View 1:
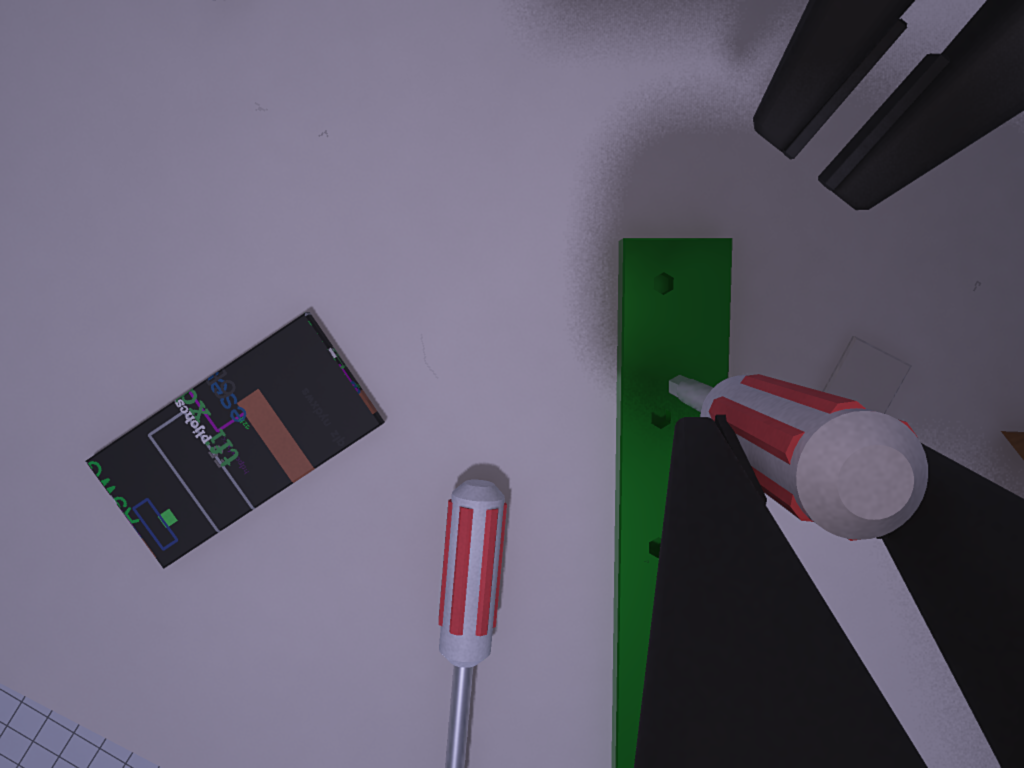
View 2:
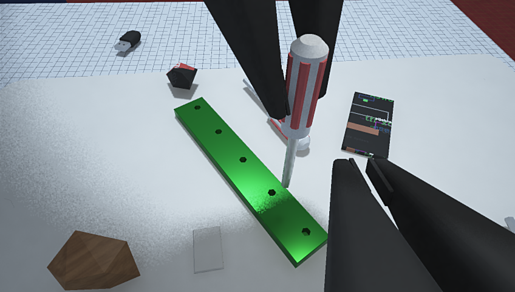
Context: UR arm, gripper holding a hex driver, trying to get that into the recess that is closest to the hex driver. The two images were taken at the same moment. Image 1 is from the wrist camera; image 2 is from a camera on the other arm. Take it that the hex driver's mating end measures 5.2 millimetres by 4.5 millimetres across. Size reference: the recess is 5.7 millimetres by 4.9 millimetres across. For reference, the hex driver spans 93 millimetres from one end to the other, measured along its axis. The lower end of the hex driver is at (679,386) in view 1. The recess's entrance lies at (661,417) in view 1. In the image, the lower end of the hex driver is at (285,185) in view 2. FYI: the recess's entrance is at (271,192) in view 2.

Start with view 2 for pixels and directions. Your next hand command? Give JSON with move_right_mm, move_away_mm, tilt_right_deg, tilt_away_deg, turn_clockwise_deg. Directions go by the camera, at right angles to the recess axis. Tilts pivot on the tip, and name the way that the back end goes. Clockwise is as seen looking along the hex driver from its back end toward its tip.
{"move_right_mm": -7.7, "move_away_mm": 6.9, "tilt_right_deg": 0, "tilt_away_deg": 0, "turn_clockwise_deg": 0}
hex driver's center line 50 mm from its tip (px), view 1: (746,419)
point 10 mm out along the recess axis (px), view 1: (669,424)
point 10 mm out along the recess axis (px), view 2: (272,184)
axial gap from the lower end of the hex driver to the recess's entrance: 22.1 mm
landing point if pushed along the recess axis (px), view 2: (282,203)
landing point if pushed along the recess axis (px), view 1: (659,377)

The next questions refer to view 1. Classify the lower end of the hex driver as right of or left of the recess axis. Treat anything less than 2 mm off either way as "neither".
neither
